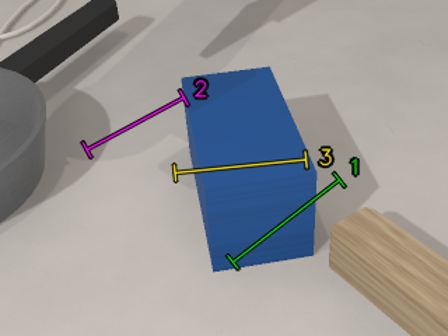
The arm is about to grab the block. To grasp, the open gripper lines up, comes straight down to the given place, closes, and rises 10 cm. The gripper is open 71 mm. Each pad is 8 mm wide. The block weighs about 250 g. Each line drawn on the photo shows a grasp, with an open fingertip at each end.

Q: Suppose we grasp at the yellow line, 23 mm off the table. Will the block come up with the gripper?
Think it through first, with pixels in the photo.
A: Open fingertips: [175, 172] and [306, 159]
Way in: clear.
The fingers overlap it by 31 mm from their tips.
Width at the pads: 51 mm
Once gripped, the pads press on it head-on.
Weight: about 250 g
Center of mass: [243, 161], 2 mm horizontally from the middle of where it's gripped
The pads can hold that.
Answer: Yes.
